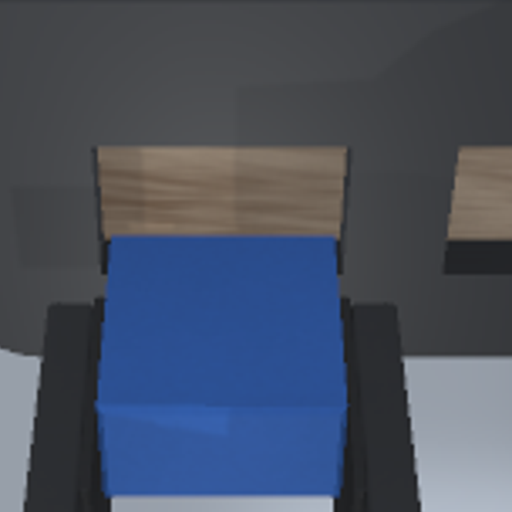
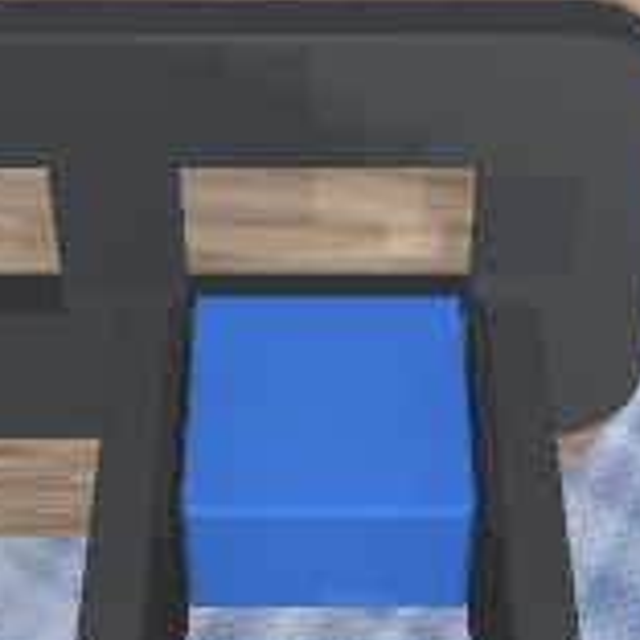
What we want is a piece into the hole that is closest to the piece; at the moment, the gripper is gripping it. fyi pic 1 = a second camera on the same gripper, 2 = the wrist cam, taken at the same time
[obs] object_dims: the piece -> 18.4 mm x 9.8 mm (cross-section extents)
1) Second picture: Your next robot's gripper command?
It's lined up and straight, so push it straight in.
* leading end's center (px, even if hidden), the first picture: (222, 278)
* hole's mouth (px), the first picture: (221, 213)
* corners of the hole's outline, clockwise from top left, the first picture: (91, 147), (352, 147), (342, 274), (100, 274)
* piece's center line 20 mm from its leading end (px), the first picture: (222, 449)
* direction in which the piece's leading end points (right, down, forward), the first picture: [0.00, -0.72, 0.69]
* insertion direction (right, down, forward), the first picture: [0.00, -0.72, 0.69]
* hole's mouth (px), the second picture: (328, 244)
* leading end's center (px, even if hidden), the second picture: (327, 344)
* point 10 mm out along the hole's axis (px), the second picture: (328, 332)
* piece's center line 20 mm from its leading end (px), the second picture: (328, 553)
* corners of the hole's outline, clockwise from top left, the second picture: (173, 168), (483, 168), (472, 314), (184, 314)
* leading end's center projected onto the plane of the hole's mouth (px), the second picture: (327, 254)
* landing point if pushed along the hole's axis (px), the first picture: (222, 204)
